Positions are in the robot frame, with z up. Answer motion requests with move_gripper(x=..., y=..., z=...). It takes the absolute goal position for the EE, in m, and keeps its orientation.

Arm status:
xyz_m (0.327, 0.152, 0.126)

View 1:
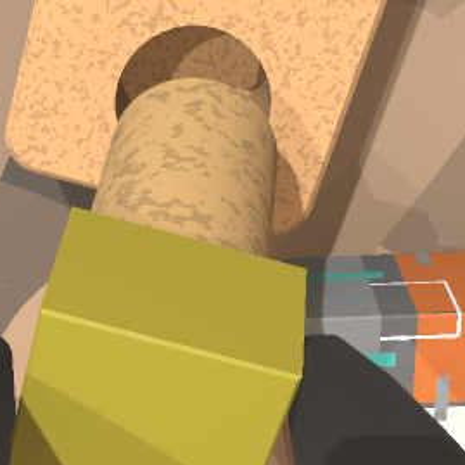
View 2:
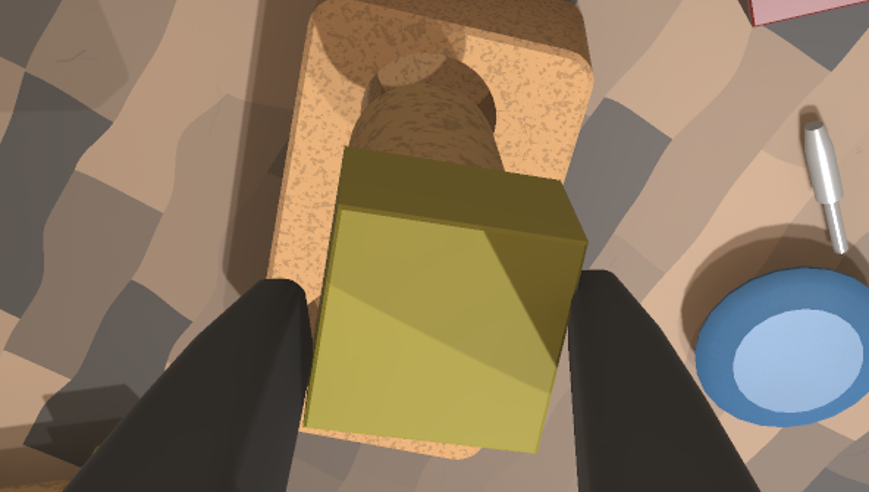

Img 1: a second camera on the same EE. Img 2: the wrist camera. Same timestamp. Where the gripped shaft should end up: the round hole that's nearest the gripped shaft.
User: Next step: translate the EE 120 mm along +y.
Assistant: move_gripper(x=0.327, y=0.272, z=0.126)
